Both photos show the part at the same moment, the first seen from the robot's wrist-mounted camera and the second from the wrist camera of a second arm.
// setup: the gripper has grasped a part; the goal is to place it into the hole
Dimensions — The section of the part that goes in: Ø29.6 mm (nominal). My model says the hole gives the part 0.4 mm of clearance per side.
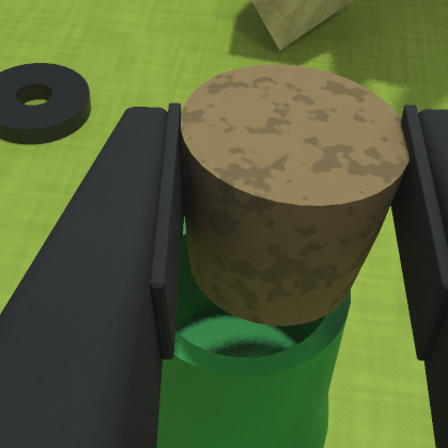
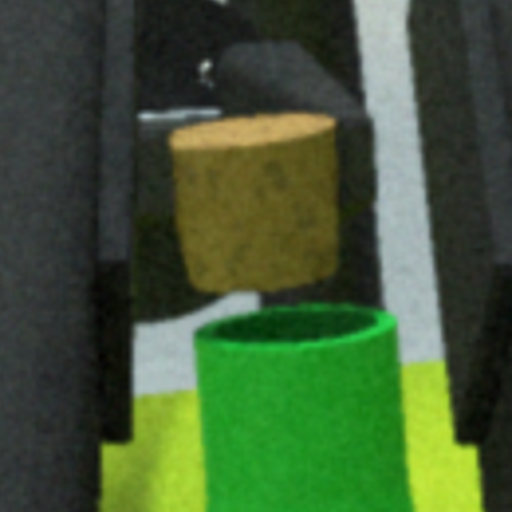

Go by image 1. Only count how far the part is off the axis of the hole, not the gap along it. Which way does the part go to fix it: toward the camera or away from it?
Away from the camera, 2.7 mm.

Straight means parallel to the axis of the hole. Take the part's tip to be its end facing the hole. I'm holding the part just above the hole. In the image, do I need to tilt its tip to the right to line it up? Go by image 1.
Yes

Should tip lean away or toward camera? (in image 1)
away

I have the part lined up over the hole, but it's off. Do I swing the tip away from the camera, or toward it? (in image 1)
Away from the camera.

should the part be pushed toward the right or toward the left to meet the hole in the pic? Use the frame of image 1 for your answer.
toward the left

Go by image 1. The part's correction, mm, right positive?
-4.4 mm
